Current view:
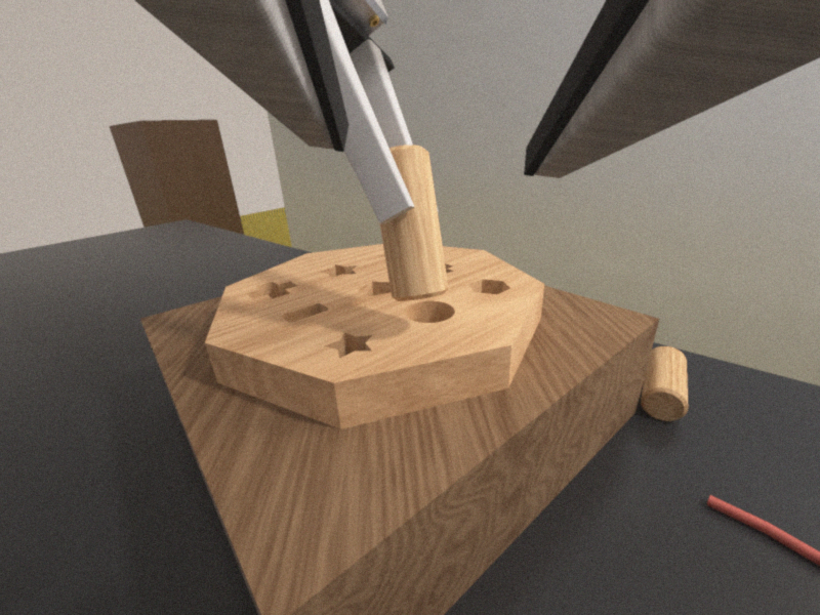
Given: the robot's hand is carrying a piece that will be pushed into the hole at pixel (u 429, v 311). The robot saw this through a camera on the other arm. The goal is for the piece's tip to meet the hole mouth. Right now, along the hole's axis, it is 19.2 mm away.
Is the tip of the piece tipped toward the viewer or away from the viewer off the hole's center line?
Toward
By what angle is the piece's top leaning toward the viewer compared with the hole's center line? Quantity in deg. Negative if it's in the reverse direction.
-18.0
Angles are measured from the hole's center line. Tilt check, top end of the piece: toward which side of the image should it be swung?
Right
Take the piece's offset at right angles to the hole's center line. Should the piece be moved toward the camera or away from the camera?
away from the camera
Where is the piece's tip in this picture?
(420, 296)
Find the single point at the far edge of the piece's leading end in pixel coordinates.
(421, 294)
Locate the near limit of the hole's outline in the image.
(430, 323)
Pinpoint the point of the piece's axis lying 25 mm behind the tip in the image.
(411, 240)
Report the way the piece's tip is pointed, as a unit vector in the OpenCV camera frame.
[0.15, 0.98, 0.12]
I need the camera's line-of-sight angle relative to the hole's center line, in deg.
64.3
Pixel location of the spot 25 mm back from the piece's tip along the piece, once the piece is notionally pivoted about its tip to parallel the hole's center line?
(418, 241)
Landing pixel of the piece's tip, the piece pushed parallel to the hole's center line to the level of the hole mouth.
(422, 334)
